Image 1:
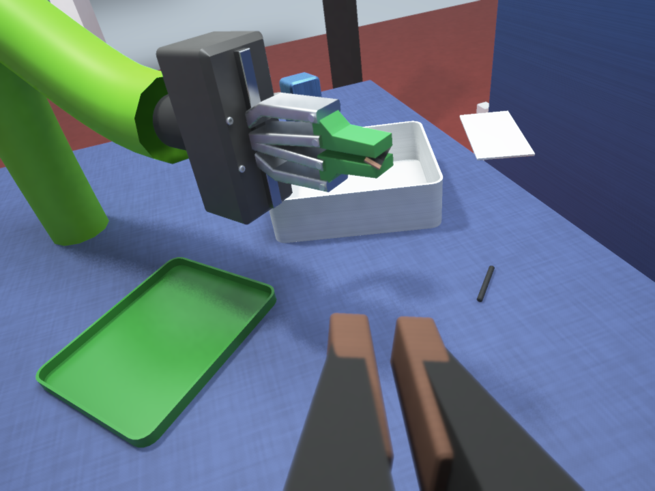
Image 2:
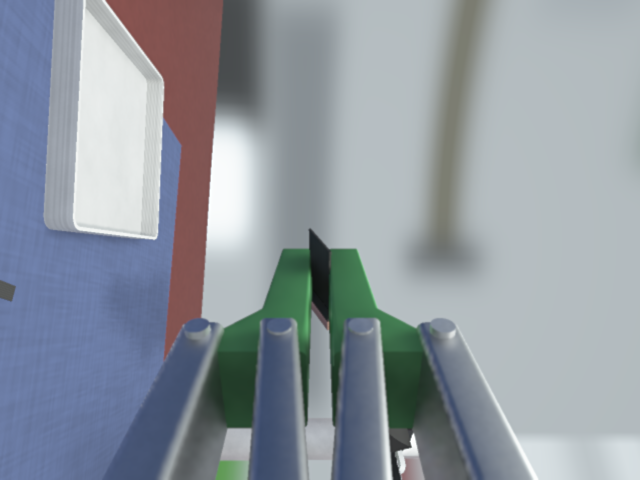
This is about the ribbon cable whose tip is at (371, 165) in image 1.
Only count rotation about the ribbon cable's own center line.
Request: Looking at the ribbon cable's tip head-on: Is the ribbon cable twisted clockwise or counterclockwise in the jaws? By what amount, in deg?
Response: clockwise, 31°

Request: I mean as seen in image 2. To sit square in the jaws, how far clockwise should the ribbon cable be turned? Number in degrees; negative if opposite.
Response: 31

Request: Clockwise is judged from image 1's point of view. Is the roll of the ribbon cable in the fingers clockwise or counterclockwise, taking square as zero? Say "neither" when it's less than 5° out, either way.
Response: clockwise
